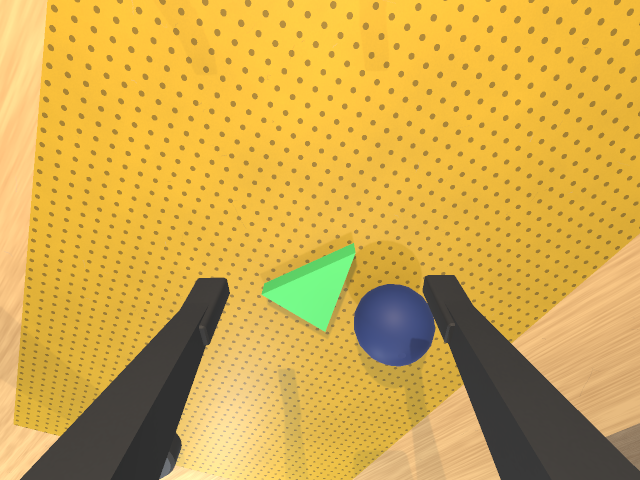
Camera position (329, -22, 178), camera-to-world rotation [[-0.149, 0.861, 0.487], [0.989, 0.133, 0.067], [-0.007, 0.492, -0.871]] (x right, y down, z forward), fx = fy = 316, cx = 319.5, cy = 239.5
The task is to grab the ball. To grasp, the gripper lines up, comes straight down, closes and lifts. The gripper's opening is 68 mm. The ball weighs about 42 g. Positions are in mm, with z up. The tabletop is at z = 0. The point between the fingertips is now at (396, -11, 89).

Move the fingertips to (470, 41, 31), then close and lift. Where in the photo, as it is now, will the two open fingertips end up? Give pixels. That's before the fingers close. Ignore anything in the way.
(332, 330) and (439, 329)

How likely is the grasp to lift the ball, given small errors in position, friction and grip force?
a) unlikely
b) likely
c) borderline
b

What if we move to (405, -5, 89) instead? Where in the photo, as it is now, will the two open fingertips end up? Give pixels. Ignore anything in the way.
(244, 306) and (430, 304)

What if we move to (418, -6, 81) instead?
(245, 317) and (412, 315)

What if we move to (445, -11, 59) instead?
(243, 324) and (376, 323)

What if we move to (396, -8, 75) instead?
(245, 264) and (419, 262)

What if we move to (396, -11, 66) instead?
(243, 251) and (407, 248)

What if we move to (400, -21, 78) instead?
(208, 271) and (385, 269)

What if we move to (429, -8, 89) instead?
(235, 351) and (404, 350)

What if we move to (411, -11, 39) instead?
(254, 247) and (386, 245)
